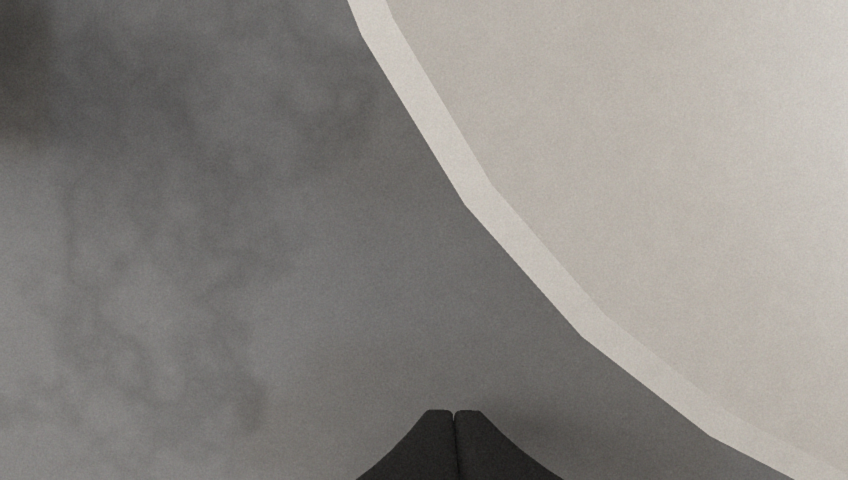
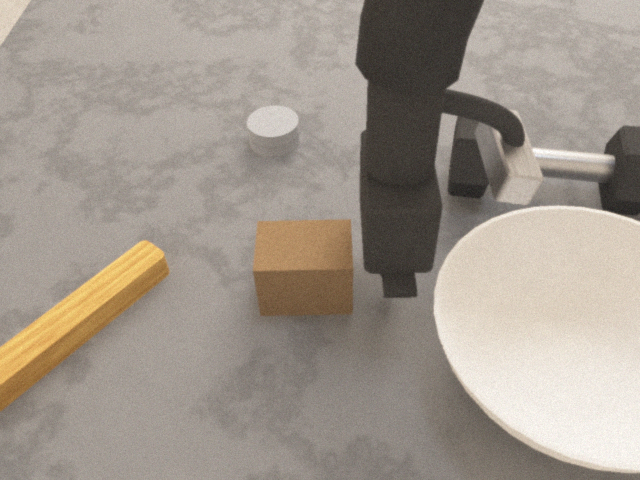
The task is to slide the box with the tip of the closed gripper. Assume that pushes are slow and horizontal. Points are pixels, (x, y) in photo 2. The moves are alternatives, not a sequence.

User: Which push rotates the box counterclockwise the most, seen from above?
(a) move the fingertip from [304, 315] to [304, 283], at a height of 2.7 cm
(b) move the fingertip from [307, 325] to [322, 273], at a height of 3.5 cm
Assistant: (b)

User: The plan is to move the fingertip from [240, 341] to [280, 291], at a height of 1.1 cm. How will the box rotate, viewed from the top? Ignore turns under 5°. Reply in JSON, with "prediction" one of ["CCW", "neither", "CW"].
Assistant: {"prediction": "CW"}

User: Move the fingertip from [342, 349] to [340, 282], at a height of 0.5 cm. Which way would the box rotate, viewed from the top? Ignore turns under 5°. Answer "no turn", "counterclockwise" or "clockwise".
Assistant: counterclockwise
